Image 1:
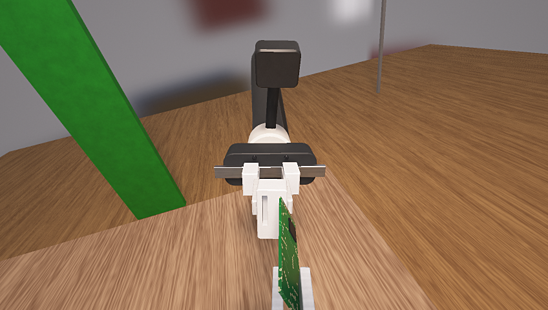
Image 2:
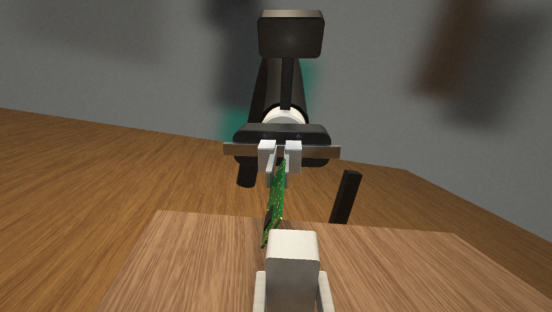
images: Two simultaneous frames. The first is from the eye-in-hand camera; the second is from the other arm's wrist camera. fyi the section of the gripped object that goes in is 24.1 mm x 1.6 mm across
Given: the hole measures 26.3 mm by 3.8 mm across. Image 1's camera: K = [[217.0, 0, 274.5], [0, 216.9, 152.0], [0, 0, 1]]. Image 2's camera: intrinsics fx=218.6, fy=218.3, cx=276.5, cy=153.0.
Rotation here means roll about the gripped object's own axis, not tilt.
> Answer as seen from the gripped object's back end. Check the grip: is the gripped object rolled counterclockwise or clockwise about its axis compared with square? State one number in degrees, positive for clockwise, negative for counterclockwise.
-25

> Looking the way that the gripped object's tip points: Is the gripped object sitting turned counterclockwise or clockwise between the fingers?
counterclockwise

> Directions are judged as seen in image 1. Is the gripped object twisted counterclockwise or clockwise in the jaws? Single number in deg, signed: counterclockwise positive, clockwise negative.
25
